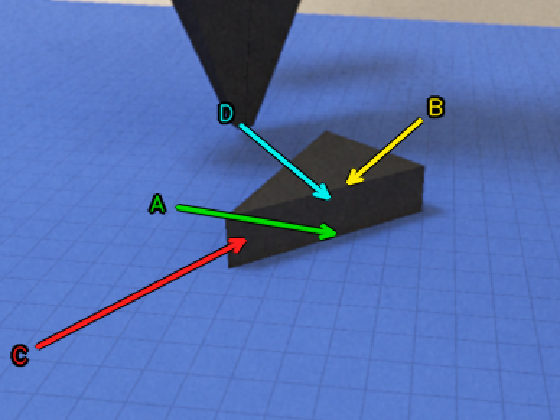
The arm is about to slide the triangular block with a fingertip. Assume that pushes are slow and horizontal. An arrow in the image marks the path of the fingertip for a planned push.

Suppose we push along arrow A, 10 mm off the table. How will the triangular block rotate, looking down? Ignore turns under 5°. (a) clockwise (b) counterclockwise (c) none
b
